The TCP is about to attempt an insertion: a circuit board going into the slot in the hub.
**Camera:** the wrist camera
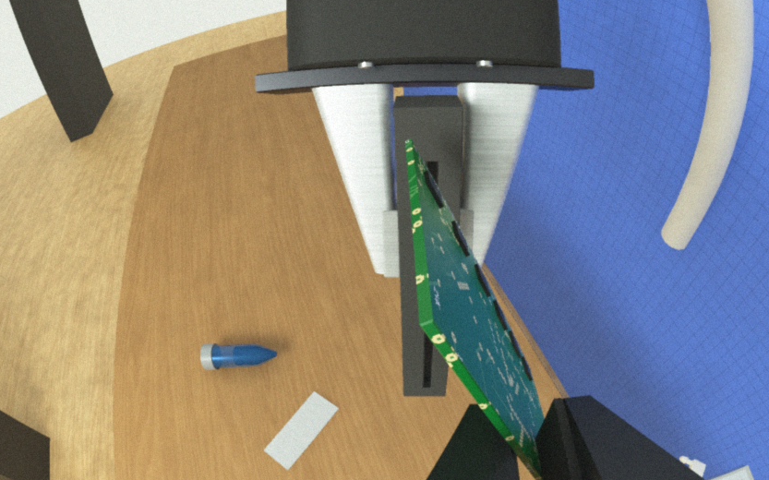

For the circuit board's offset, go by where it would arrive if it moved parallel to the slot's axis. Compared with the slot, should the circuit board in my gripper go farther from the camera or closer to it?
It should go farther from the camera.

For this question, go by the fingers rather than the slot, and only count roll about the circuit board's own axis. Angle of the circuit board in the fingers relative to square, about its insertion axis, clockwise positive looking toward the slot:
-27°

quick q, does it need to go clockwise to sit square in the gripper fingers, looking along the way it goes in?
yes

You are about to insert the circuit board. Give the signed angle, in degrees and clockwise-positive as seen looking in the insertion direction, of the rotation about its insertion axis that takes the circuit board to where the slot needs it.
+27°

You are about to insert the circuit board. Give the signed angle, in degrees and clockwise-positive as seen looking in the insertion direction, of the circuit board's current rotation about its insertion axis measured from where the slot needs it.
-27°

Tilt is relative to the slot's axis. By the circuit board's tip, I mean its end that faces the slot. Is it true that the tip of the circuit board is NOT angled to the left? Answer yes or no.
no

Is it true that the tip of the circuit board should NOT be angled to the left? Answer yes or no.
yes

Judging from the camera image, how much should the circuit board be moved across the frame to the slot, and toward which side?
17.6 mm toward the left
